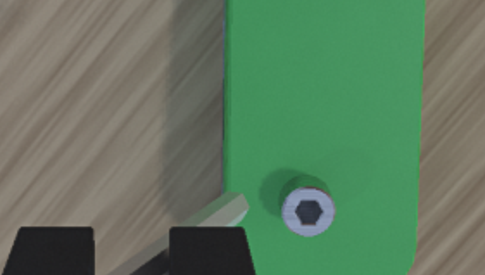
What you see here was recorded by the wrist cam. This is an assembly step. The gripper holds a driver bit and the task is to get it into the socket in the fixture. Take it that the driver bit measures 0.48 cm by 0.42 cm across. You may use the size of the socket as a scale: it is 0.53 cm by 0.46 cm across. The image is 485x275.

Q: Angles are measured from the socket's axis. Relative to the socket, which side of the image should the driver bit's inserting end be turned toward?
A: Left

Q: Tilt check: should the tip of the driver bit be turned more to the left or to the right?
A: left

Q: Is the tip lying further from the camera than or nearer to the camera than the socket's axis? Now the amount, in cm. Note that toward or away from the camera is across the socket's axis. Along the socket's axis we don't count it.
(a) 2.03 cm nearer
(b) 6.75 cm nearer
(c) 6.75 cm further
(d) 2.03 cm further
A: a

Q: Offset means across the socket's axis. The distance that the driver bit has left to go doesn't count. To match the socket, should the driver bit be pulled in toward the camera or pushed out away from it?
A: Pushed out

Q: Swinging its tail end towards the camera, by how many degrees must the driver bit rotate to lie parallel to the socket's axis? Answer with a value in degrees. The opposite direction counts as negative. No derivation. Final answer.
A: -15

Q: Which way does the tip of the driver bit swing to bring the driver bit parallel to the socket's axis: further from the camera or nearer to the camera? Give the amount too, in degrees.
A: 15° nearer
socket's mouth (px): (309, 212)
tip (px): (235, 205)
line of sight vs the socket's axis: 25°
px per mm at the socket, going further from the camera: 5.0
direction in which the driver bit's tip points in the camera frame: [0.36, 0.02, 0.93]
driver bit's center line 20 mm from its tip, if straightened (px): (244, 265)
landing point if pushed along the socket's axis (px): (223, 126)
